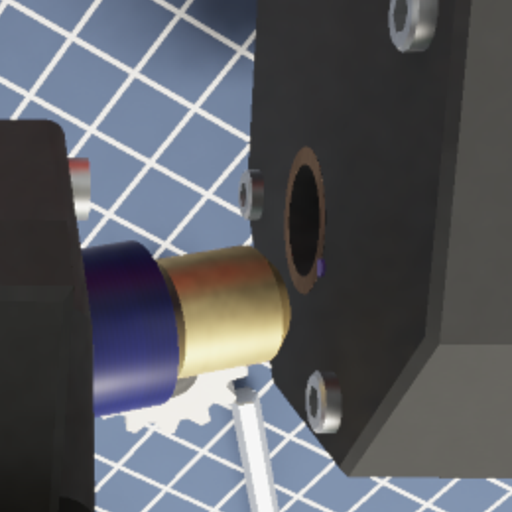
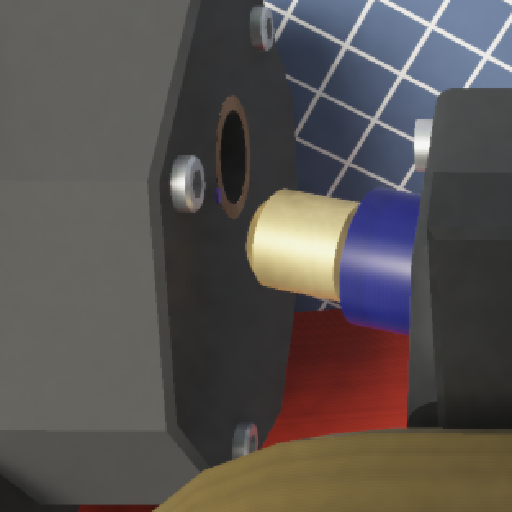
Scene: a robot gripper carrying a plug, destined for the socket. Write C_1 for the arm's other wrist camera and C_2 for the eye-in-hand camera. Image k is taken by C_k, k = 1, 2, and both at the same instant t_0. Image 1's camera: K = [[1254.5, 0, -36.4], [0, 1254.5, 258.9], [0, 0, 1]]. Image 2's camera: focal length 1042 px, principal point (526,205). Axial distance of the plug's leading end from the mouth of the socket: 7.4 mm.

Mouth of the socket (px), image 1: (304,220)
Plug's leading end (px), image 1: (269,300)
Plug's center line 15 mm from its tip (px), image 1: (134,324)
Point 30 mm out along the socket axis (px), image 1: (41,219)
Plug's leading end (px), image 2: (264,235)
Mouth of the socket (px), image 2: (233,157)
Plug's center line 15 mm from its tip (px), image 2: (376,257)
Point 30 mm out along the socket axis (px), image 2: (454,158)
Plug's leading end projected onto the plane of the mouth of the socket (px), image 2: (204,235)
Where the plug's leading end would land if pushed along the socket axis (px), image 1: (340,300)
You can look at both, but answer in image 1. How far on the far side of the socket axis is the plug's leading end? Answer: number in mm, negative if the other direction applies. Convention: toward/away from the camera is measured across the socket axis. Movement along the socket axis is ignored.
-13.9
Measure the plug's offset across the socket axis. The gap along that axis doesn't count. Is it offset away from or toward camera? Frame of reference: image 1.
Toward
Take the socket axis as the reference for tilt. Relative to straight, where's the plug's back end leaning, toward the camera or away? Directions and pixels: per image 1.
It's leaning toward the camera.
